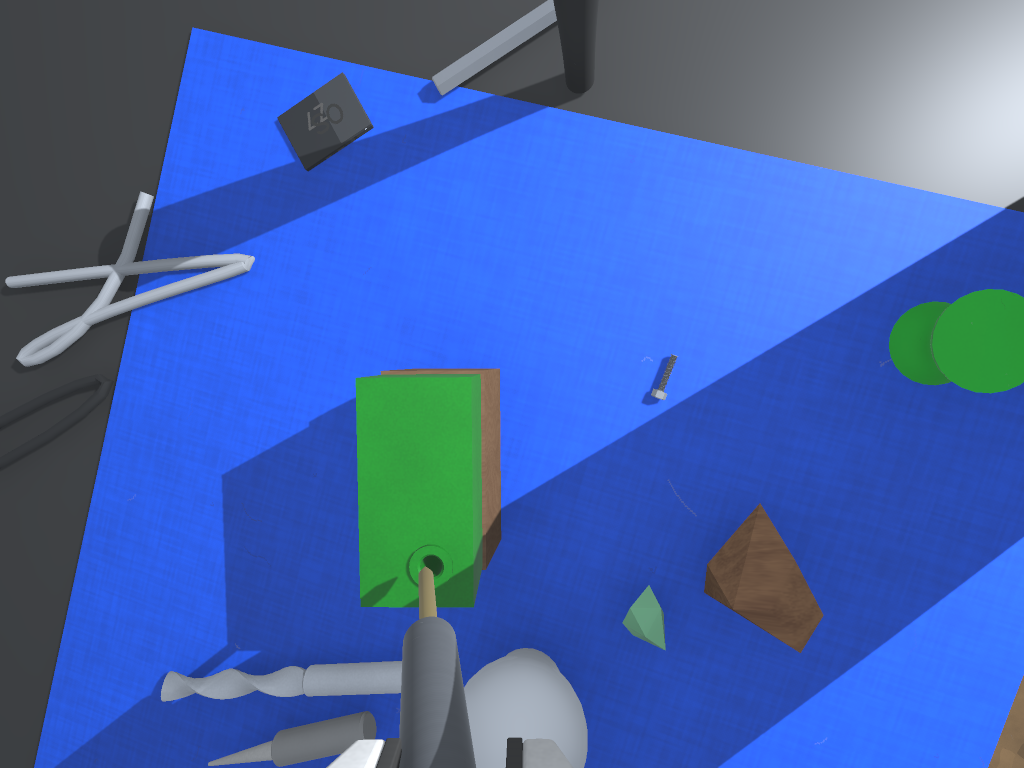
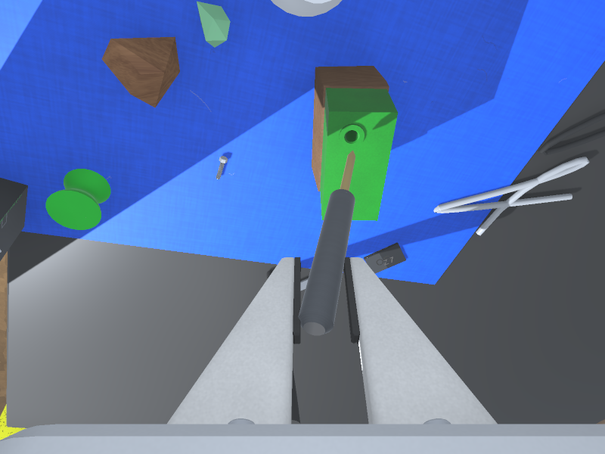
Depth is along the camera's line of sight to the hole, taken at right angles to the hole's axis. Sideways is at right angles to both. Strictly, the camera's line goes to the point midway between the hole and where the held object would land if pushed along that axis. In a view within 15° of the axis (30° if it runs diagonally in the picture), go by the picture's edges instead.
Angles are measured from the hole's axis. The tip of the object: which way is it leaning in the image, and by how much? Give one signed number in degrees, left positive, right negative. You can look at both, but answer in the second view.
-12°

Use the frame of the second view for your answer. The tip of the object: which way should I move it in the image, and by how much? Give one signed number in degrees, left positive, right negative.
12°

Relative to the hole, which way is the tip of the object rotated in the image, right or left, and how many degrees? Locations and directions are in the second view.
Right, 12 degrees

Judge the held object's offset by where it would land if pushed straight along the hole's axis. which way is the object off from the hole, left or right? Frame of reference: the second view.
left

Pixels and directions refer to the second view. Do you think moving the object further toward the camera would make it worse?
No

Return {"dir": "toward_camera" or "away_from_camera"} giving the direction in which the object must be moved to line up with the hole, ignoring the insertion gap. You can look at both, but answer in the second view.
{"dir": "toward_camera"}
